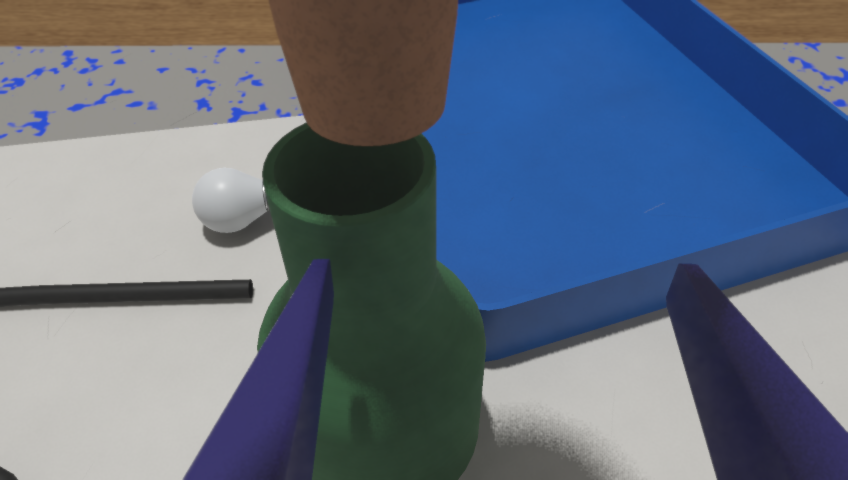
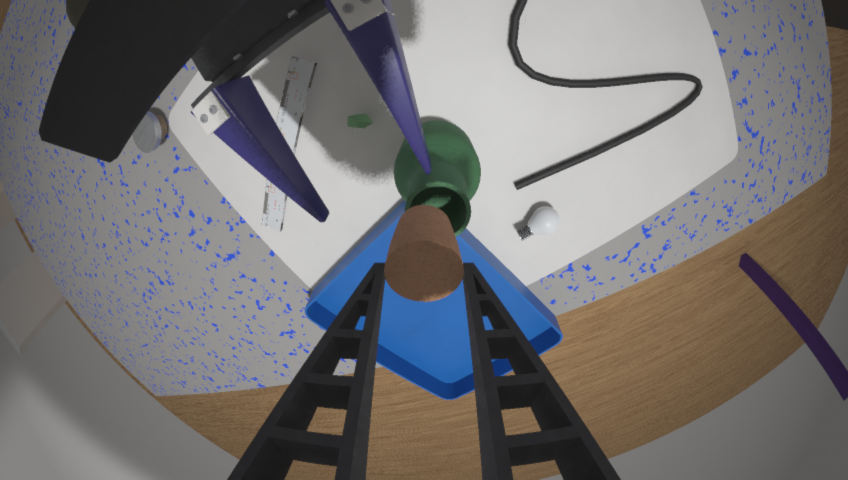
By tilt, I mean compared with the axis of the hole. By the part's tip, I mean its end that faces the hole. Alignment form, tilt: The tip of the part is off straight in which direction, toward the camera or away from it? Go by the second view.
The tip is off straight by 2.7° toward the camera.
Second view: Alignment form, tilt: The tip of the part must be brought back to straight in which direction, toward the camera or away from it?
The tip must be brought back 2.7° away from the camera.
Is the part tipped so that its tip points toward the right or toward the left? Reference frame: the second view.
Its tip points toward the left.
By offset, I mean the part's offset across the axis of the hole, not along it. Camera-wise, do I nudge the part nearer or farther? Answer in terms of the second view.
nearer
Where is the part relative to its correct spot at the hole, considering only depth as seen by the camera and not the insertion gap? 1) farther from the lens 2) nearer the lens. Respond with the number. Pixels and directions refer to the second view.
1
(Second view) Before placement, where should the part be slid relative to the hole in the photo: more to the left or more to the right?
It should be slid more to the right.
